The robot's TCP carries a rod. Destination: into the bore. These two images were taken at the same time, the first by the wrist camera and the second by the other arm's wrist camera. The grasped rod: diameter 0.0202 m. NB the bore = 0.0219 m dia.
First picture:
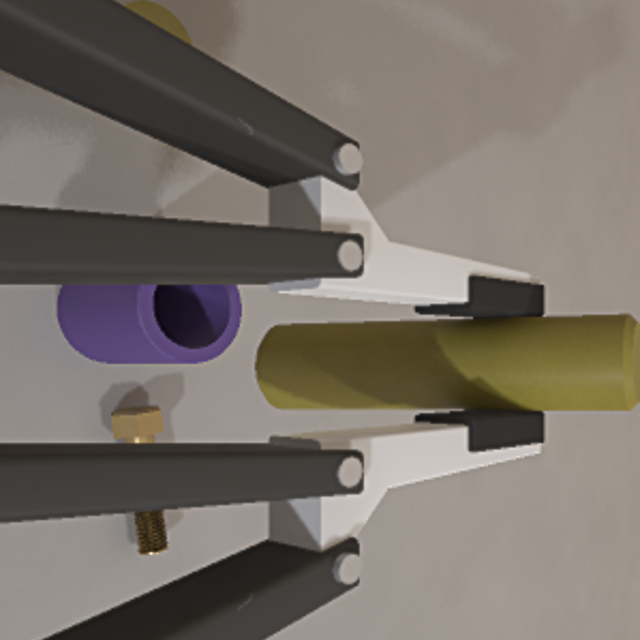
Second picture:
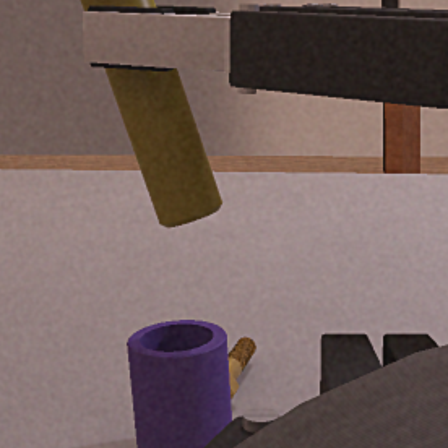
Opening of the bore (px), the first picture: (193, 306)
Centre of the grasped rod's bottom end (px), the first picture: (277, 366)
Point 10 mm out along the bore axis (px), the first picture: (217, 304)
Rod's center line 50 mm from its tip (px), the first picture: (477, 364)
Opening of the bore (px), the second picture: (177, 337)
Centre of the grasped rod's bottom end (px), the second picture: (193, 218)
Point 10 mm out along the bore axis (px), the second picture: (174, 305)
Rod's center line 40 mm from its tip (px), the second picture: (148, 91)
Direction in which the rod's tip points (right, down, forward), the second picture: [0.31, 0.94, 0.15]
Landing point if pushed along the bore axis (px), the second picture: (200, 319)
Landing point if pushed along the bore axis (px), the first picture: (193, 366)

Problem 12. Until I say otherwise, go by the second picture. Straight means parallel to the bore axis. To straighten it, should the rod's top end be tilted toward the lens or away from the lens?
Toward the lens, 7 degrees.

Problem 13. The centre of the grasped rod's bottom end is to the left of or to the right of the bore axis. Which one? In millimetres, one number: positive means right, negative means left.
7

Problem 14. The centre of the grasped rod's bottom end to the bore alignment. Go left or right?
Left

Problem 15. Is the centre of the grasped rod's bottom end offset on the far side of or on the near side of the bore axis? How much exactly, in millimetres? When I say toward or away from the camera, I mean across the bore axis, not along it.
Far side, 14 mm

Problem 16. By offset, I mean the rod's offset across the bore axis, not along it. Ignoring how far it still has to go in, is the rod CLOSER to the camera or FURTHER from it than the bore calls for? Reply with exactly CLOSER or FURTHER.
FURTHER

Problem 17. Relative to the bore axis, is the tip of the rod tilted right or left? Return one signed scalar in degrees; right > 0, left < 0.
15

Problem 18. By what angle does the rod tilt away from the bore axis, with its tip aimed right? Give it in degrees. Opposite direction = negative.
15
